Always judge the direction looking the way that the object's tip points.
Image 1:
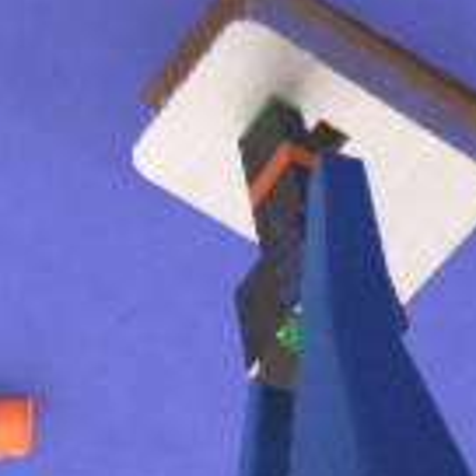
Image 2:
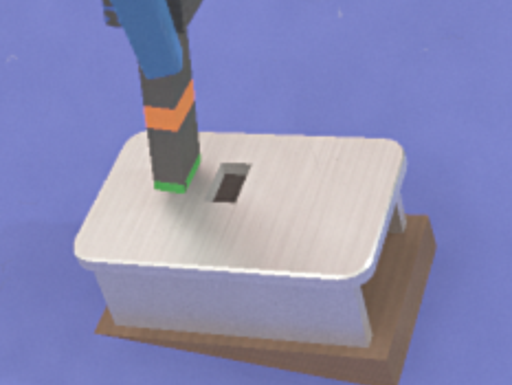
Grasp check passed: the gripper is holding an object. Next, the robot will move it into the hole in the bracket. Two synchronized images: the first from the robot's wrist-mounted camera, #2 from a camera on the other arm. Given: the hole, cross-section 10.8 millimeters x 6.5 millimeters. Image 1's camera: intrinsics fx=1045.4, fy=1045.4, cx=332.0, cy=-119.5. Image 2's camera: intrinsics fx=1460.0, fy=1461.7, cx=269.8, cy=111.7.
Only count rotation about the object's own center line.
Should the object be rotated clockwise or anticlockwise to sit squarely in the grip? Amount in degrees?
18° anticlockwise
